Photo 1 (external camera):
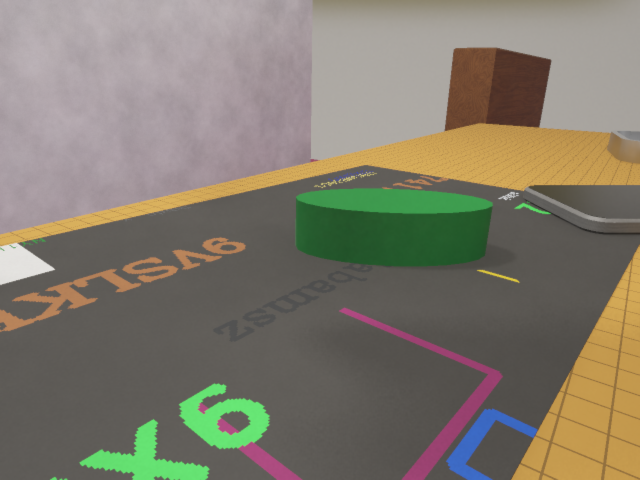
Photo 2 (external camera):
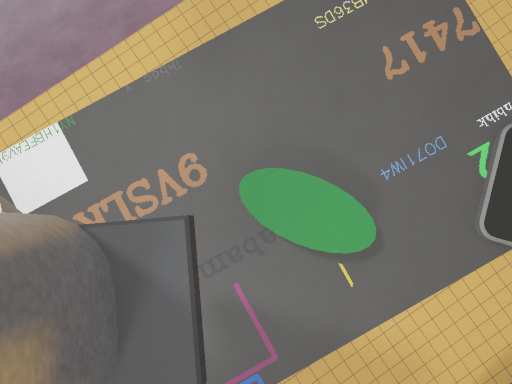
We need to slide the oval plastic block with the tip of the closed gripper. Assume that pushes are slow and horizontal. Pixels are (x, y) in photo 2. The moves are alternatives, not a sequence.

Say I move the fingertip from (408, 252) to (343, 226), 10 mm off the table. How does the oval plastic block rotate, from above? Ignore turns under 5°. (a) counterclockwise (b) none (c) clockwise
b

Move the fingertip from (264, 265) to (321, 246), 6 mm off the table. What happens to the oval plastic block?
It slides, and turns counterclockwise by about 15° (seen from above).

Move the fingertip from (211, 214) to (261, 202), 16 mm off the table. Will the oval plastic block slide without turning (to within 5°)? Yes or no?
No

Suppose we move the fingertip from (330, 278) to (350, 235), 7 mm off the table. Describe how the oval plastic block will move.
It slides, and turns counterclockwise by about 20° (seen from above).

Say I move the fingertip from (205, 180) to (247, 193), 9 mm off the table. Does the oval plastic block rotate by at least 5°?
No

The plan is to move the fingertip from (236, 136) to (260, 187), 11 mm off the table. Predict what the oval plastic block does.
It slides, and turns counterclockwise by about 10° (seen from above).
